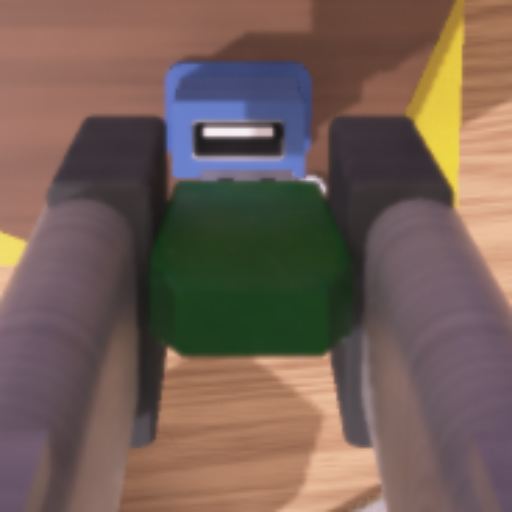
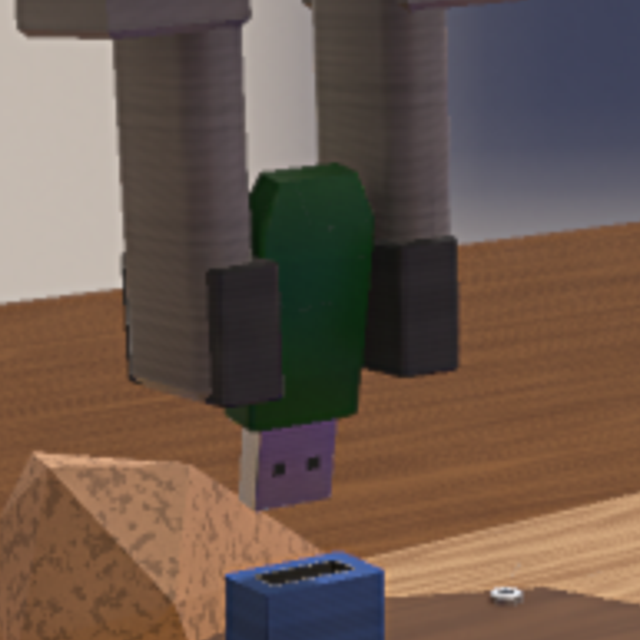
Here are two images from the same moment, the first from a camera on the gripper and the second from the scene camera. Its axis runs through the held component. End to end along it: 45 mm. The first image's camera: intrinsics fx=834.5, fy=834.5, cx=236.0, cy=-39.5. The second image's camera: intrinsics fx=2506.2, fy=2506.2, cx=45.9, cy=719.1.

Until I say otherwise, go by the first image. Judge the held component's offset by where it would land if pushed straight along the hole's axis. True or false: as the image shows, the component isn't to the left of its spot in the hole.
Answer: True
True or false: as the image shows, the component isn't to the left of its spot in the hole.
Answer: True
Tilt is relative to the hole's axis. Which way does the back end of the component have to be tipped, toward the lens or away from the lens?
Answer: Away from the lens
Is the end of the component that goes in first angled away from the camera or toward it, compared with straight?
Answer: away
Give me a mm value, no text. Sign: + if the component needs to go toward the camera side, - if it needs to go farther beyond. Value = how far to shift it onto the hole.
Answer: 3.1
